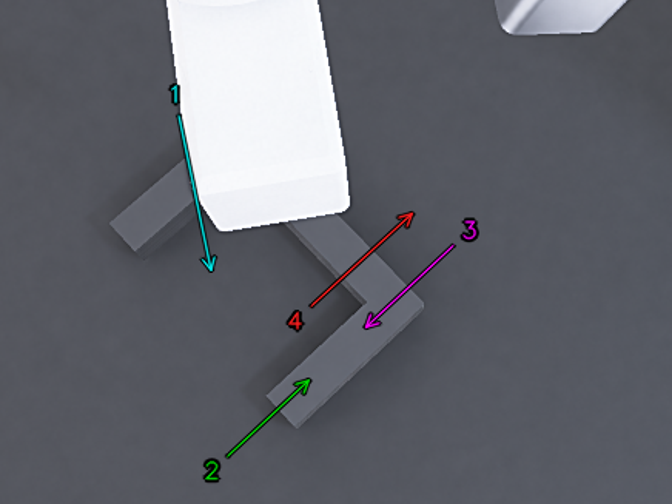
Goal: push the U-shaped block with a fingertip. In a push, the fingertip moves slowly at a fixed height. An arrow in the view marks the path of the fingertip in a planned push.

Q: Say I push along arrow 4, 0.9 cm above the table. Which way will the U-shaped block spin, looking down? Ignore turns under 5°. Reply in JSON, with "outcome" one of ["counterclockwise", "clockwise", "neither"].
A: {"outcome": "counterclockwise"}
